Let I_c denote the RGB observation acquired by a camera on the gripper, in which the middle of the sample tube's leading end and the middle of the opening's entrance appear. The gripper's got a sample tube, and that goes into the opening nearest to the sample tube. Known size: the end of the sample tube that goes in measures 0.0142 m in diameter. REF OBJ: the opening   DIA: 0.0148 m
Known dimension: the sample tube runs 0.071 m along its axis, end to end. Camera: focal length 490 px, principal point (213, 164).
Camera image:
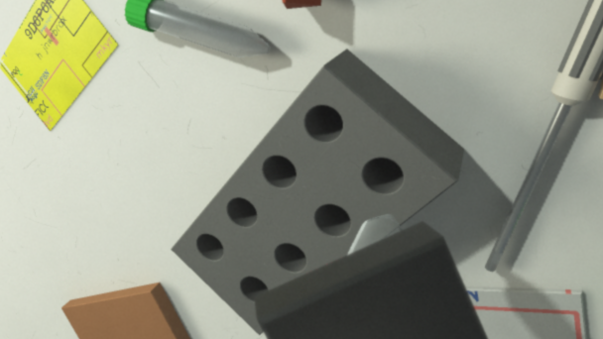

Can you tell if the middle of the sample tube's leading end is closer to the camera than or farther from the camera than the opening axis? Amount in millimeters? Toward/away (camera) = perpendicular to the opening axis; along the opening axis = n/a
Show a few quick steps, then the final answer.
Tip at (389, 218), opening at (382, 176)
Gap along the axis ≈ 19.7 mm
Pushed straight in, it lands at (399, 194)
Its miss has a component of 10.4 px farther from the camera
Scale that way ≈ 2.39 px/mm
Offset = 10.4 / 2.39 = 4.4 mm
Final answer: 4.4 mm farther
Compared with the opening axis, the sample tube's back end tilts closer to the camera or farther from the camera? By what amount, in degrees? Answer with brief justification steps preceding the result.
If it were straight, the sample tube would be seen about 30° from end-on
It's seen about 30° from end-on
Its back end leans 30 - 30 = 0°
Final answer: 0°
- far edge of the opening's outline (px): (375, 192)
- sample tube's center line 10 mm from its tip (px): (383, 232)
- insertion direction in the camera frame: [0.47, -0.37, 0.80]
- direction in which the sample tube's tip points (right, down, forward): [0.47, -0.37, 0.80]
